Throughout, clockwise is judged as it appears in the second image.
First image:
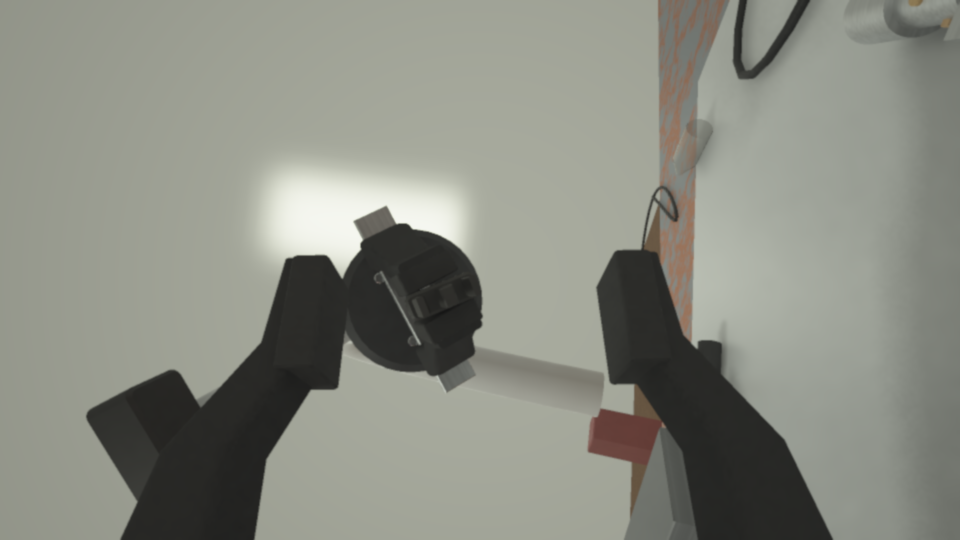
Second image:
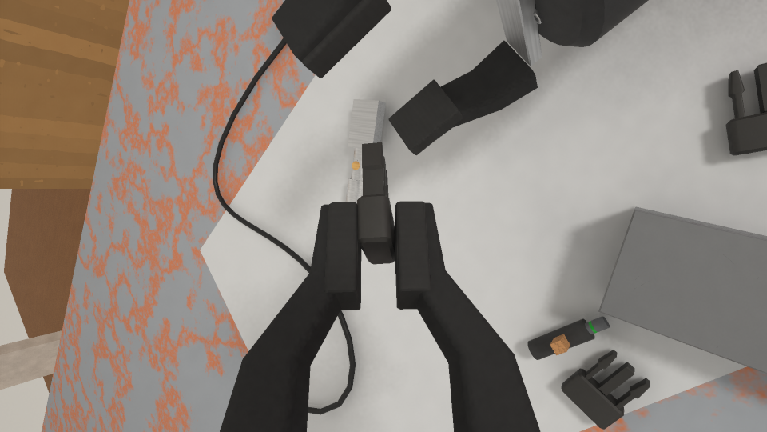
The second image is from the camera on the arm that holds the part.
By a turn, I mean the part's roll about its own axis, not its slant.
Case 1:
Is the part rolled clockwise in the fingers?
No

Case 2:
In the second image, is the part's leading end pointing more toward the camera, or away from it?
Away

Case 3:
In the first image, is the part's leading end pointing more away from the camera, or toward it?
Toward

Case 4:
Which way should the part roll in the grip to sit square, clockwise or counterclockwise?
Clockwise
